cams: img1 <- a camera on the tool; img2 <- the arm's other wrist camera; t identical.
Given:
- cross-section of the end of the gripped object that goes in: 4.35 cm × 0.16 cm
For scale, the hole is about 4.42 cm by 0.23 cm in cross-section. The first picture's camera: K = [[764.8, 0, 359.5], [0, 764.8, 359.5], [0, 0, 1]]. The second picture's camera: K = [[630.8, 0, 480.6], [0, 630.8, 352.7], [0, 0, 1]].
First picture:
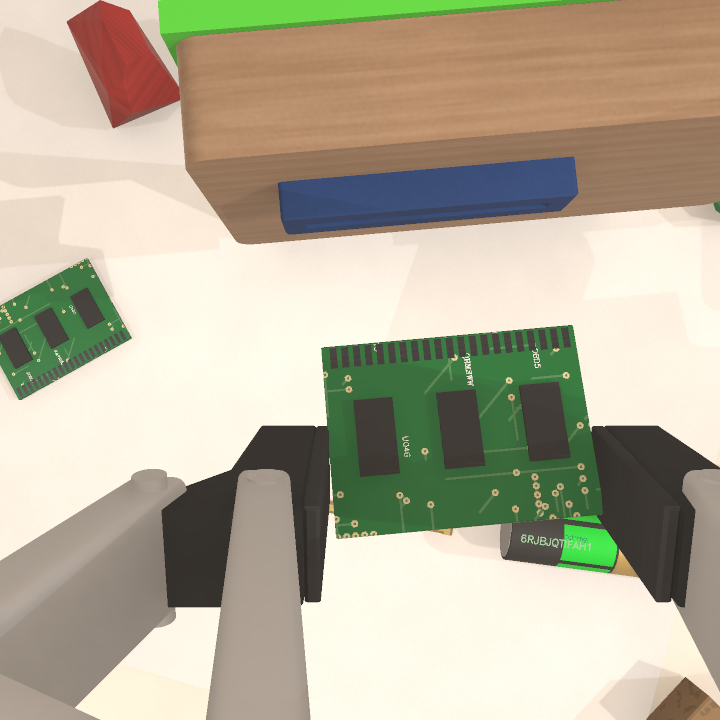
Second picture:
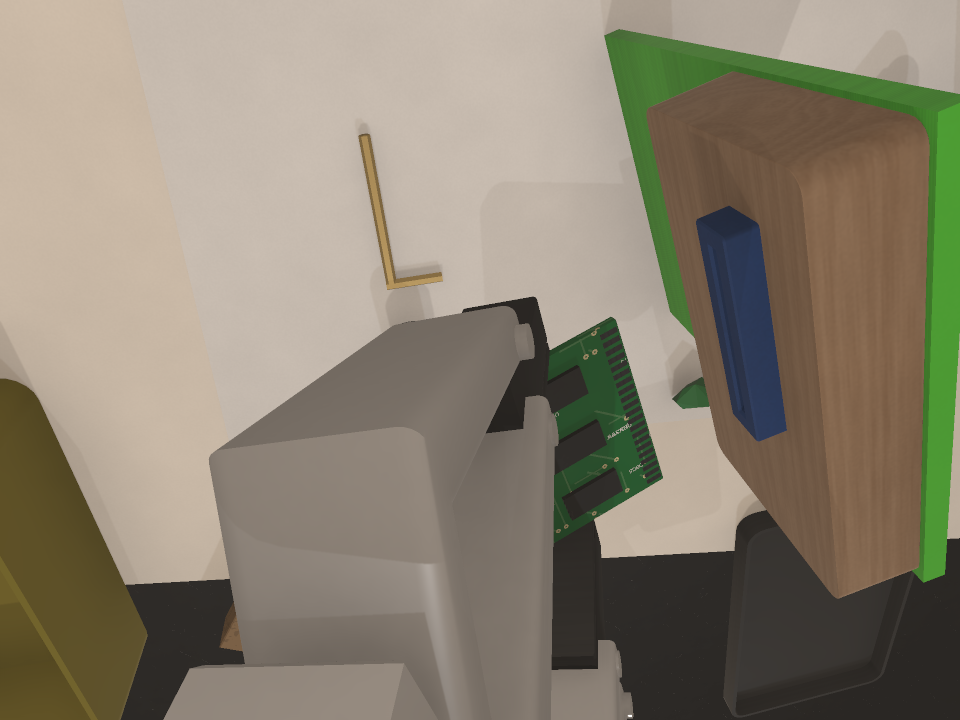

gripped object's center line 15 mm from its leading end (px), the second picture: [577, 439]
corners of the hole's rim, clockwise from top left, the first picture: [308, 224], [547, 203], [544, 207], [309, 227]

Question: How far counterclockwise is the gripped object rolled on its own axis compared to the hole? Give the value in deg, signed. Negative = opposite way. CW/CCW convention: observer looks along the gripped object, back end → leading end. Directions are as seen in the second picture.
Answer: 0
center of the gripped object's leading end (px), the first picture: [446, 337]
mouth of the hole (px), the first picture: [427, 215]
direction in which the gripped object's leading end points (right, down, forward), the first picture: [-0.09, -0.96, 0.26]

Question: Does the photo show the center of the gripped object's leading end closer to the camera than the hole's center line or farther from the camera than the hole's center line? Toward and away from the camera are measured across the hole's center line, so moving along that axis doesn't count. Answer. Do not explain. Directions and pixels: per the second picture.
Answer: closer

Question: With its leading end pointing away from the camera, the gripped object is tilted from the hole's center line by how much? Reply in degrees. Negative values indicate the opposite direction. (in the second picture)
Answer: 9

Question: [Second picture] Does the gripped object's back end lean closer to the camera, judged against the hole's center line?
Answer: yes

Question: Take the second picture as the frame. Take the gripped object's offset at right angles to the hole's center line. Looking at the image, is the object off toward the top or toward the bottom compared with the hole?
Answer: It's off toward the bottom of the image.
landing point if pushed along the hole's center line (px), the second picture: [748, 359]
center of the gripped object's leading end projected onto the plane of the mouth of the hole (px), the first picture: [433, 203]

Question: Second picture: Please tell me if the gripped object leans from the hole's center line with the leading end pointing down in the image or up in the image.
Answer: up
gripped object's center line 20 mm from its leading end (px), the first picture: [460, 451]
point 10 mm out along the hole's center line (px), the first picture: [432, 268]
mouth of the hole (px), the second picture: [728, 338]
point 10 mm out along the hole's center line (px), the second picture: [684, 356]
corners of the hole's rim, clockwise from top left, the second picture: [709, 247], [714, 251], [744, 416], [739, 411]
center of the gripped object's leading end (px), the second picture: [639, 403]
